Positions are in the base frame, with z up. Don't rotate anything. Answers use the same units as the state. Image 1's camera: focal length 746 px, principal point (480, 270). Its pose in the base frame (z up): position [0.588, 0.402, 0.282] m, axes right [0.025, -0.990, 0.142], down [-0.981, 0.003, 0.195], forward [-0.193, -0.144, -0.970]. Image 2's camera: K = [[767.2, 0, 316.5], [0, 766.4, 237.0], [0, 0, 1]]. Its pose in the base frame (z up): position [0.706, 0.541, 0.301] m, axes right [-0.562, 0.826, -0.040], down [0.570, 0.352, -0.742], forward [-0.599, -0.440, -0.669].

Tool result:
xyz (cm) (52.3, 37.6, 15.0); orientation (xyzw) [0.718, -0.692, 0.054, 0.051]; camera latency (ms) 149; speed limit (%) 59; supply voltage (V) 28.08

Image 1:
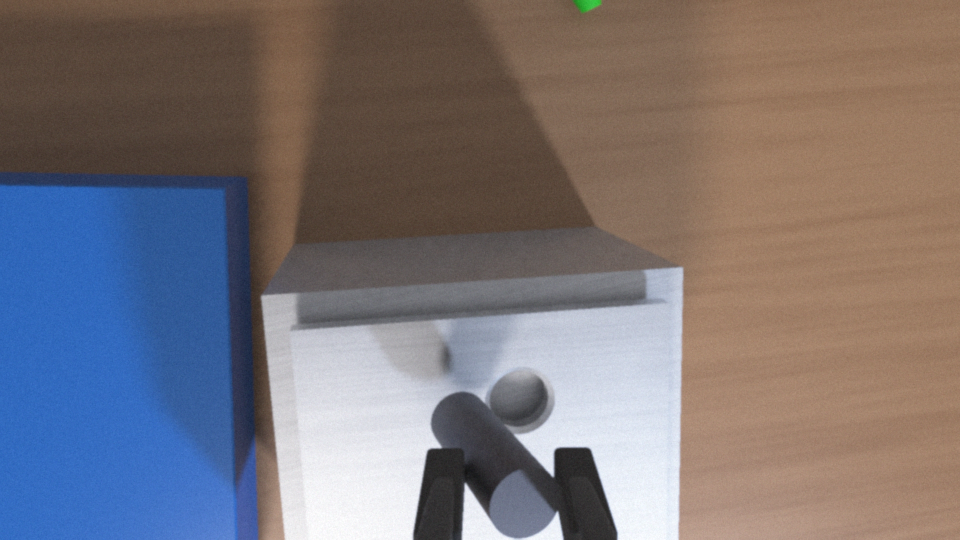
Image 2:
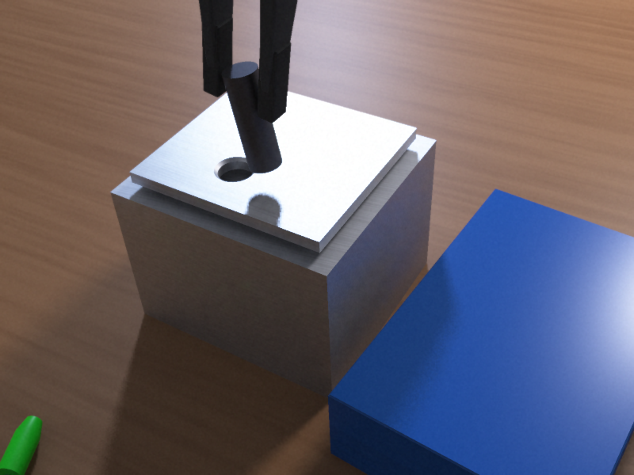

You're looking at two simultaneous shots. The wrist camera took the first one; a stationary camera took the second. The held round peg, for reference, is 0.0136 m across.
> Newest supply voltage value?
28.08 V
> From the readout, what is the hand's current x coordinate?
52.3
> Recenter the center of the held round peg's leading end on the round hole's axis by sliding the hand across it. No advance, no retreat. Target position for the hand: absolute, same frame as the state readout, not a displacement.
(52.4, 36.0, 15.0)
